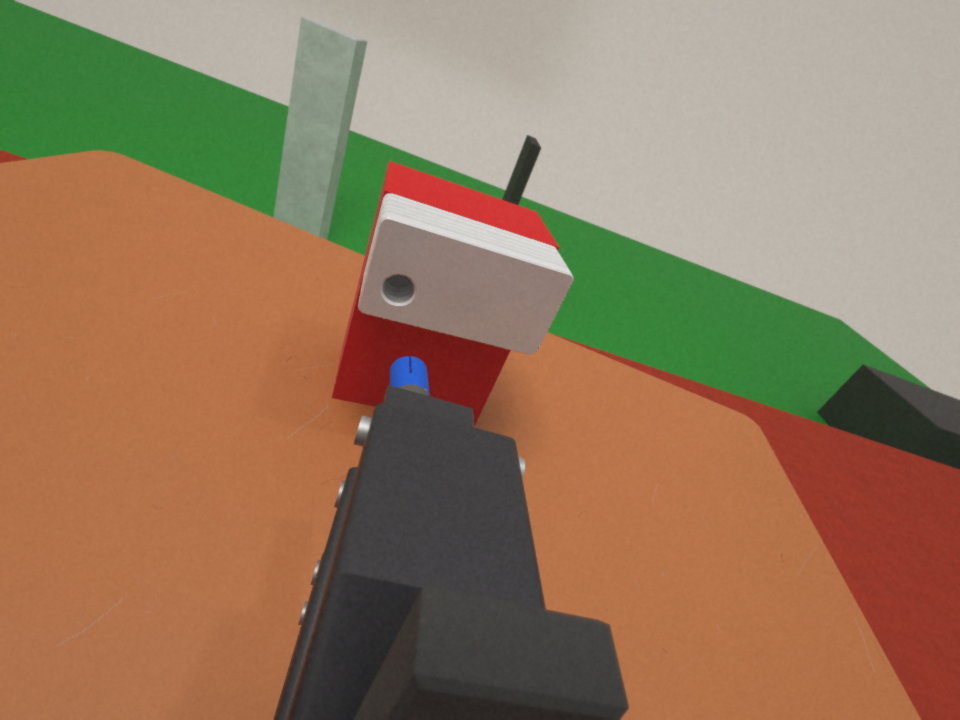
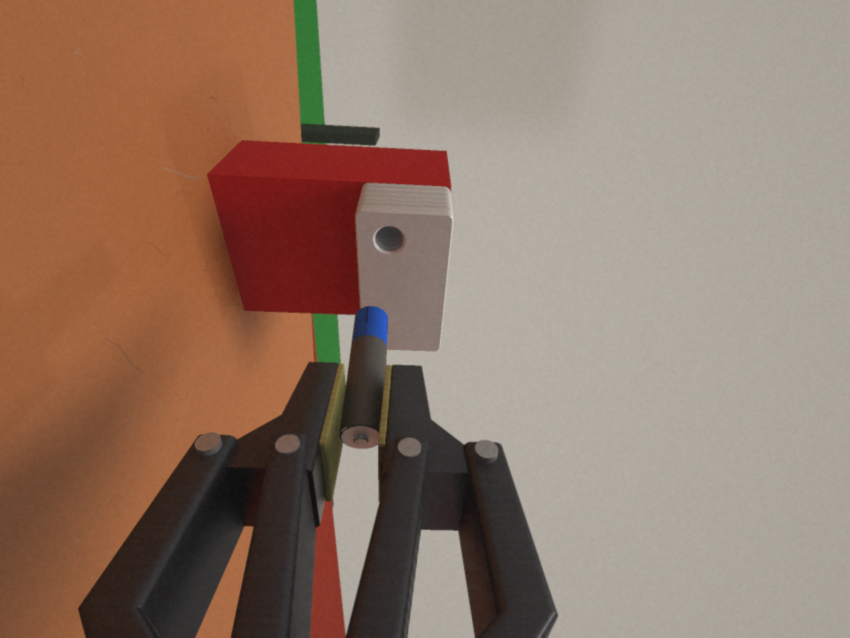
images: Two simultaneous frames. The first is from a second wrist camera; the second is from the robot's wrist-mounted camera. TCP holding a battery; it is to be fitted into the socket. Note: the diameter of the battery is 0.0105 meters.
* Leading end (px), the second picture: [371, 318]
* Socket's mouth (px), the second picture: [389, 240]
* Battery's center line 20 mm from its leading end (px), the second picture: [367, 364]
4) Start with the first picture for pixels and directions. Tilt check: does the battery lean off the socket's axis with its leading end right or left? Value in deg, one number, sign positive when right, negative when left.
-2
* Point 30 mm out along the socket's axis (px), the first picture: [396, 336]
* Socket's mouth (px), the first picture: [398, 290]
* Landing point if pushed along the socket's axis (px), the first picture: [408, 301]
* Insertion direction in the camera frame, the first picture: [-0.12, -0.58, 0.81]
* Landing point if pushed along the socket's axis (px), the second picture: [381, 250]
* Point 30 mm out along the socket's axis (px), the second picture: [384, 285]
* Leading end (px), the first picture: [408, 370]
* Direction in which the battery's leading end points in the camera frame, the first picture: [-0.15, -0.55, 0.82]
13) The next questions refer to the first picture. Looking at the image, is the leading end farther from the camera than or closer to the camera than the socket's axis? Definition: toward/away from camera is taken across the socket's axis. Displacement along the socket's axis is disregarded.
Farther
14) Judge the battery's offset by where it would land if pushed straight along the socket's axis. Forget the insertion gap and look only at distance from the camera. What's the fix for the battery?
Move it toward the camera.
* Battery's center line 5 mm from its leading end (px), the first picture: [408, 381]
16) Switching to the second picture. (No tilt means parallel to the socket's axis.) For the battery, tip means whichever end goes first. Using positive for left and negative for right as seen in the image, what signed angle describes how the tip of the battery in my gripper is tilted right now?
2°
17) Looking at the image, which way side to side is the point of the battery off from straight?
Left
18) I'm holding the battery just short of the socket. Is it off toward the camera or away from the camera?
It's off away from the camera.
